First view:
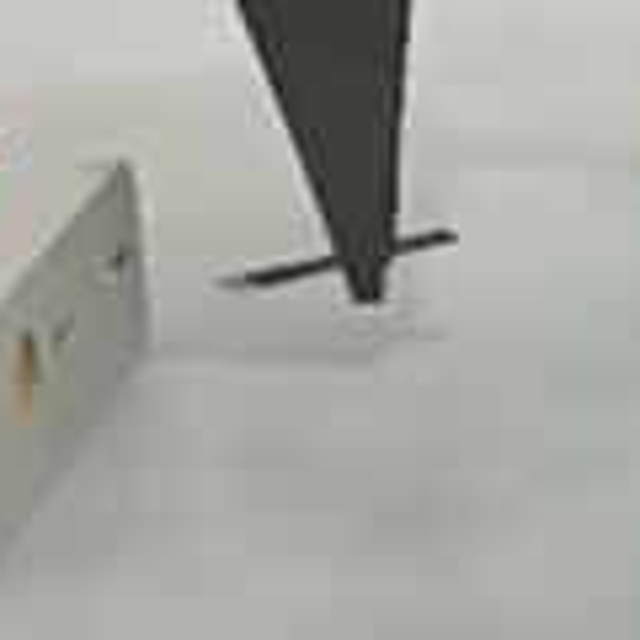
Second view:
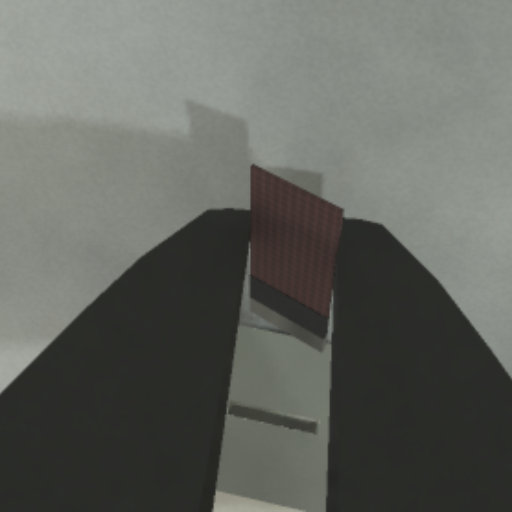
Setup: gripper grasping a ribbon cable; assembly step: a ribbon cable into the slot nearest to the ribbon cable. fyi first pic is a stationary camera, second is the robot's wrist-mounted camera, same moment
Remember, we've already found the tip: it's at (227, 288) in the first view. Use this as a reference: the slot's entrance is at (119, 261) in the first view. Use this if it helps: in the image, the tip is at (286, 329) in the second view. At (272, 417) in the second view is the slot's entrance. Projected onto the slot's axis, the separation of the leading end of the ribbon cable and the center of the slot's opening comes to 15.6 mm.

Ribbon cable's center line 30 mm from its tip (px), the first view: (425, 241)
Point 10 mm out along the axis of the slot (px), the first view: (186, 258)
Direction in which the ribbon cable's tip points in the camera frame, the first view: [-0.95, 0.26, 0.20]
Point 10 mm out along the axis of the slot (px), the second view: (277, 378)
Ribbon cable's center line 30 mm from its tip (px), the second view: (294, 208)
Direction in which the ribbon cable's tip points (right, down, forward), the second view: [-0.06, 0.74, 0.67]
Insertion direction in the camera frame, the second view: [-0.10, 0.84, 0.53]
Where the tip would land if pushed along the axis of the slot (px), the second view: (279, 391)
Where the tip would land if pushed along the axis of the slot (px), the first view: (122, 293)
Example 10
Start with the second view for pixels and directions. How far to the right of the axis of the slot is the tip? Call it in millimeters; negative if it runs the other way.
1
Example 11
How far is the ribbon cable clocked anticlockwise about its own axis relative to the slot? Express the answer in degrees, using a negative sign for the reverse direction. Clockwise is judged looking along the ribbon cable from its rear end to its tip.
-20
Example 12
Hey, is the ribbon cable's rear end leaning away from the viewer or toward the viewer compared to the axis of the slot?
Toward
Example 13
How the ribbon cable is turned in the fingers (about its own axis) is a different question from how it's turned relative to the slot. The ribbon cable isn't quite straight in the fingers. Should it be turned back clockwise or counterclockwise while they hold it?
It should be turned back counterclockwise, 28 degrees.
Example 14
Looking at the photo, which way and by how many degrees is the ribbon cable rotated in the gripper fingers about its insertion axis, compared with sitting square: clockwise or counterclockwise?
clockwise, 28°
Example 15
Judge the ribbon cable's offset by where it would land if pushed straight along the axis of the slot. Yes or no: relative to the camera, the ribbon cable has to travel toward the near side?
Yes
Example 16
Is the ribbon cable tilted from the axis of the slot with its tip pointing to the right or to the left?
Right
